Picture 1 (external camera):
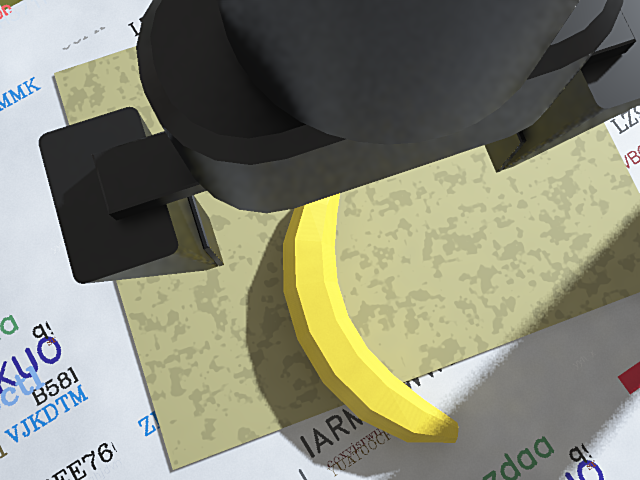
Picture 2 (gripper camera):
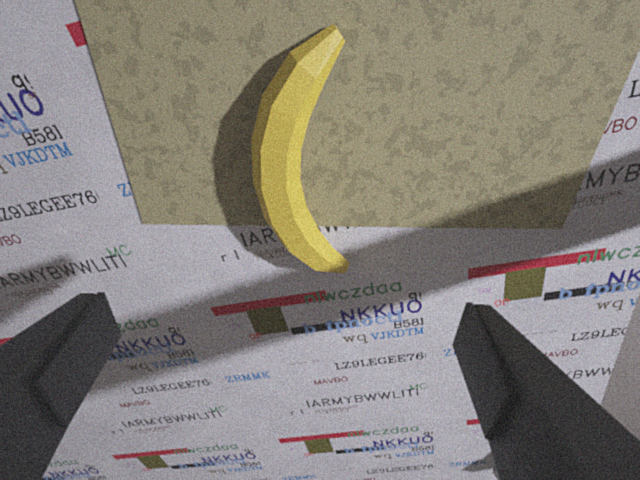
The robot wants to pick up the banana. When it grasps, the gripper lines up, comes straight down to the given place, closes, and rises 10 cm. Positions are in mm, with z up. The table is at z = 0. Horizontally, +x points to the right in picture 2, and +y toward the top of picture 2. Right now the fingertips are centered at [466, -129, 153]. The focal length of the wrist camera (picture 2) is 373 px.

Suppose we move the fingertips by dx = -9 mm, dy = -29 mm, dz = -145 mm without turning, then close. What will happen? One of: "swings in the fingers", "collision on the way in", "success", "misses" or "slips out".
success
